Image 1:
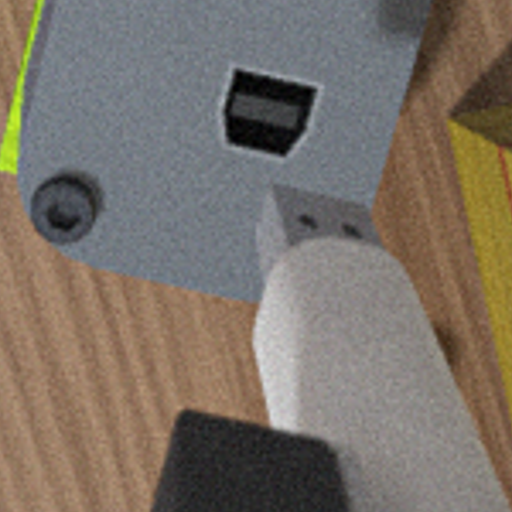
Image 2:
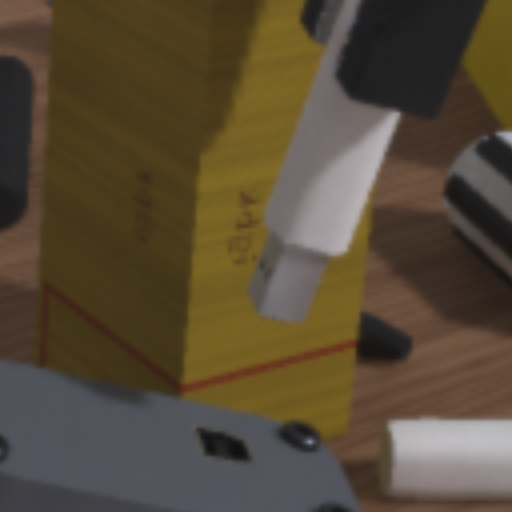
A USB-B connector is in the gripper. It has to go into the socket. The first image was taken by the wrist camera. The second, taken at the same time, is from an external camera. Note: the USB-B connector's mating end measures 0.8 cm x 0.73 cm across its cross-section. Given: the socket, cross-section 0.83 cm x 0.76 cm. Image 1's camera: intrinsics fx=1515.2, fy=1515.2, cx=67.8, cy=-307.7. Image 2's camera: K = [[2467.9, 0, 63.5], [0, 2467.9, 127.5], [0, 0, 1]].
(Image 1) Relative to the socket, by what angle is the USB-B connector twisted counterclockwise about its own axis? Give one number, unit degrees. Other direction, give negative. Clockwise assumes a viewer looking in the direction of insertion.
0
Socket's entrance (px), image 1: (266, 114)
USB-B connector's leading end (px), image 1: (305, 233)
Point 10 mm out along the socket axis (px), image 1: (281, 160)
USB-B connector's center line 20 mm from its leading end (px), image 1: (352, 378)
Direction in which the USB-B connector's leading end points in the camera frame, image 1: [-0.01, -0.14, 0.99]
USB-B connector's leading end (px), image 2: (275, 309)
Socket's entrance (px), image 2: (224, 446)
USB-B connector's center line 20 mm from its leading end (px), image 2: (322, 187)
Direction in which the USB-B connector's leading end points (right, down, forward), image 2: [-0.30, 0.89, 0.34]
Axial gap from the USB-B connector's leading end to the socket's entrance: 23.2 mm
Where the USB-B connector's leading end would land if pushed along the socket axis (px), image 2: (223, 445)
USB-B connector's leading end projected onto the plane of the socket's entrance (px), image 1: (266, 113)
